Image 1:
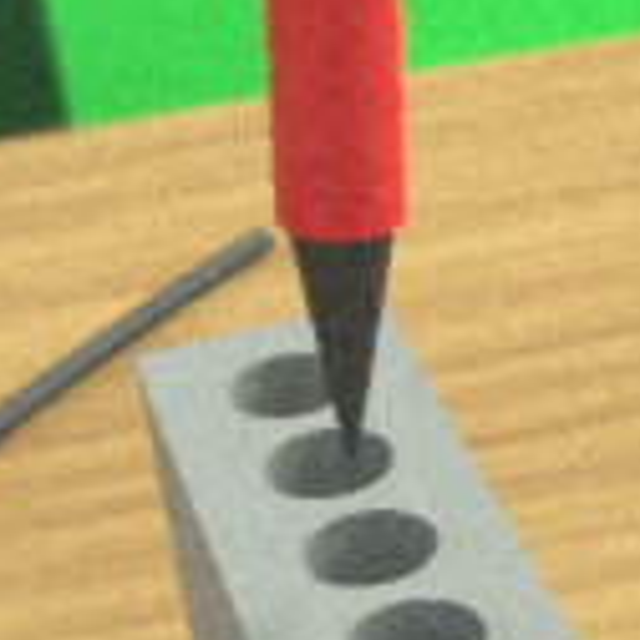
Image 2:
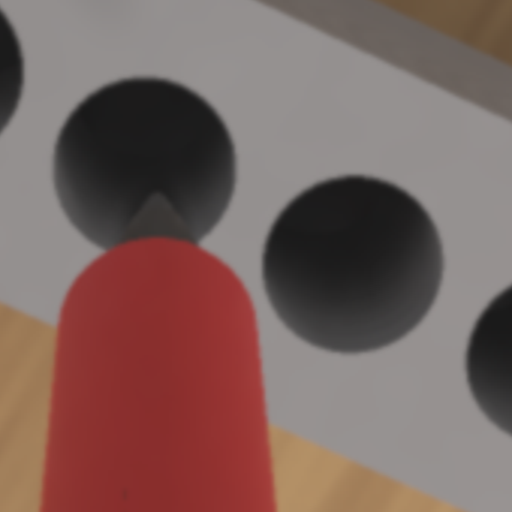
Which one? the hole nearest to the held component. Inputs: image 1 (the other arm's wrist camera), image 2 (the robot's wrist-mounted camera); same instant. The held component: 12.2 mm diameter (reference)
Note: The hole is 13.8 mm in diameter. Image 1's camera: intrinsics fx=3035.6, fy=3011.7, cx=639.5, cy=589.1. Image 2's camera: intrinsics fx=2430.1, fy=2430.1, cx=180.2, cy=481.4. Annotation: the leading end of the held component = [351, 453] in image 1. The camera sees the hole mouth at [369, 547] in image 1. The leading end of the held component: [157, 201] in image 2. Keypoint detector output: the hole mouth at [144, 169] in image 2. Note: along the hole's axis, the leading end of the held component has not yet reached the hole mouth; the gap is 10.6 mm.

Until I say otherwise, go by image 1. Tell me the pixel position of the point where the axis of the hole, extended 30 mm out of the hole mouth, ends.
[326, 284]
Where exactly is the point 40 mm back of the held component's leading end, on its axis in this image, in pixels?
[334, 63]
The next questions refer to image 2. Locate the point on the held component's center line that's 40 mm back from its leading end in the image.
[158, 433]
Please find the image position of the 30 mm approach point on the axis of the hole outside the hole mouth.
[142, 258]
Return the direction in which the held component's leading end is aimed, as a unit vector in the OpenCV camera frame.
[-0.01, -0.43, 0.91]
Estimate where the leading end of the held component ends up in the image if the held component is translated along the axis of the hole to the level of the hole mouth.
[157, 173]
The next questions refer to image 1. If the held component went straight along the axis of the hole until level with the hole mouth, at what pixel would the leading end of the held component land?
[366, 542]
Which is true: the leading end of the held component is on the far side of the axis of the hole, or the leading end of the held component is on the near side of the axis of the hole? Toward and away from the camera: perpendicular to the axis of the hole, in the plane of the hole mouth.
far side
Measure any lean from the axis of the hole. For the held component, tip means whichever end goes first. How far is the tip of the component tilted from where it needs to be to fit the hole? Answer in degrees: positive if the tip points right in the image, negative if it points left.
-6°
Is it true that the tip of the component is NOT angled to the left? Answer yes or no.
no
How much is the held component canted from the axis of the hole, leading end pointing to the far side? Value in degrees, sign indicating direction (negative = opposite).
-4
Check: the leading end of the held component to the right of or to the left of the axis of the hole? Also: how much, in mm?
left, 0.3 mm
